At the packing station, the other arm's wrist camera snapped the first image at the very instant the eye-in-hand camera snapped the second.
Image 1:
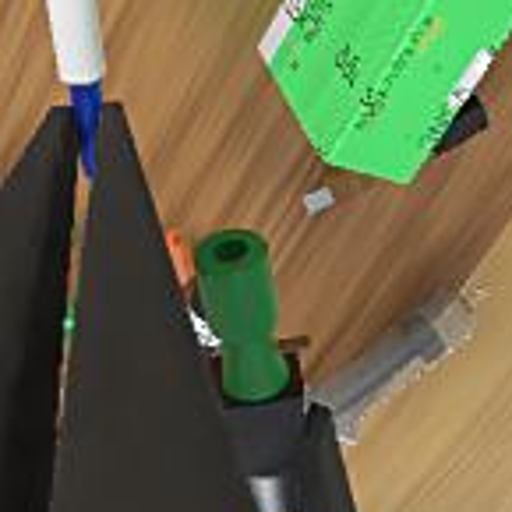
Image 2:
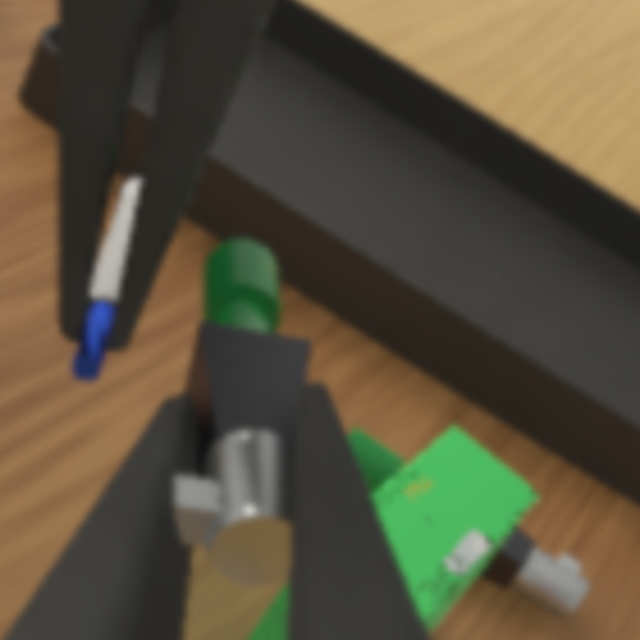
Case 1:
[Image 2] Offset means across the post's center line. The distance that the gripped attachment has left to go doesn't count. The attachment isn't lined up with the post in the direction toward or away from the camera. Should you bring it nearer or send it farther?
Farther
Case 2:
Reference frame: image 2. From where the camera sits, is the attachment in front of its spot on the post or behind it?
in front
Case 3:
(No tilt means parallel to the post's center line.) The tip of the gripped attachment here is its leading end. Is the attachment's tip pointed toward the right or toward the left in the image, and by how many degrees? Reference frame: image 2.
Toward the left, 5°
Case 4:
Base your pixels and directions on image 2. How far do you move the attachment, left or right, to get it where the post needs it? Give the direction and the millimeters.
21.4 mm left
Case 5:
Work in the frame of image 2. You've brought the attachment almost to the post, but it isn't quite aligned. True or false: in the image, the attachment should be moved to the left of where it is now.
True
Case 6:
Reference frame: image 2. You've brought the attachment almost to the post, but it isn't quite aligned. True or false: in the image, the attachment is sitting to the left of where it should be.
False
